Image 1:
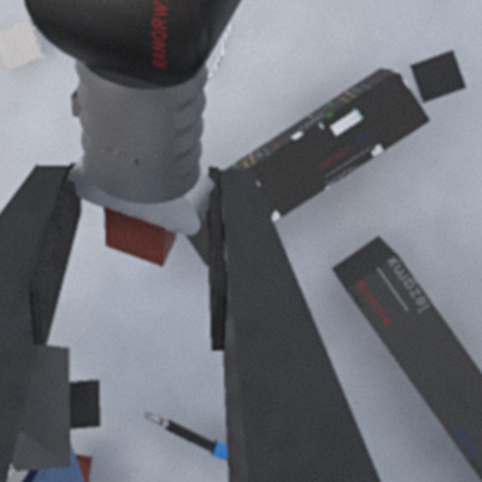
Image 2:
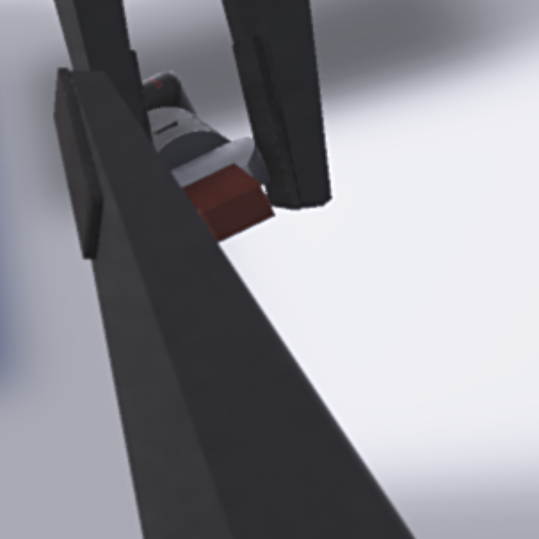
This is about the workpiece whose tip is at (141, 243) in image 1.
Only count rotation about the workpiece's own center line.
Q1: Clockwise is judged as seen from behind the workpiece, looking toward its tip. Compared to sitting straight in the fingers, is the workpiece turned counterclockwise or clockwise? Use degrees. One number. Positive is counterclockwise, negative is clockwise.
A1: -20
